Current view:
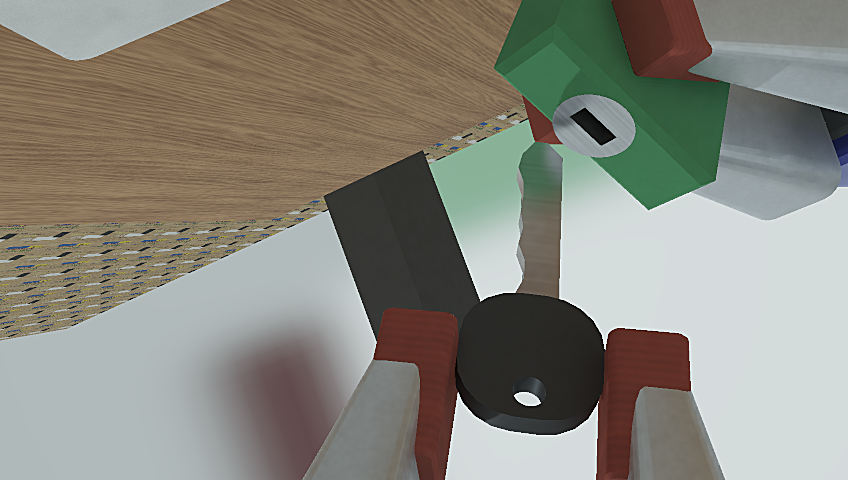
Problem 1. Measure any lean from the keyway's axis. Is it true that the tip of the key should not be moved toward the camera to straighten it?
No
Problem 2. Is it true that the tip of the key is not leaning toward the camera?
Yes
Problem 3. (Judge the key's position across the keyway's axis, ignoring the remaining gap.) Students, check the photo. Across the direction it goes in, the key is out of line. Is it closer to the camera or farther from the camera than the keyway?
Farther
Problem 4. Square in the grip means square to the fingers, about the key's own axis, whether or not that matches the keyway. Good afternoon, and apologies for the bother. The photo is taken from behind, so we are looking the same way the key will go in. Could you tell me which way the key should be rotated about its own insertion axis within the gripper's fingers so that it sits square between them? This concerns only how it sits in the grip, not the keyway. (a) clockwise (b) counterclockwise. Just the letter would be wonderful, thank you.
b
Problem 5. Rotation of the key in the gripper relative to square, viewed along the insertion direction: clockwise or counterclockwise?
Clockwise
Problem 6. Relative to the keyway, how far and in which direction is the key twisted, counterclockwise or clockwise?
It's twisted 37.6° counterclockwise.
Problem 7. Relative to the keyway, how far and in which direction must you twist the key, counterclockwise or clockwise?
Twist it 37.6° clockwise.
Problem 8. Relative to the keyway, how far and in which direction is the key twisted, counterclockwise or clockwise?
It's twisted 37.6° counterclockwise.
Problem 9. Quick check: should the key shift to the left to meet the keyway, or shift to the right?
It should shift to the right.
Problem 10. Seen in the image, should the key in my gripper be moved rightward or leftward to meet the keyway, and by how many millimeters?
Rightward, 7 mm
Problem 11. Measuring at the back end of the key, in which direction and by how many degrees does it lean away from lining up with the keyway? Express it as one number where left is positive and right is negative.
-10.6°
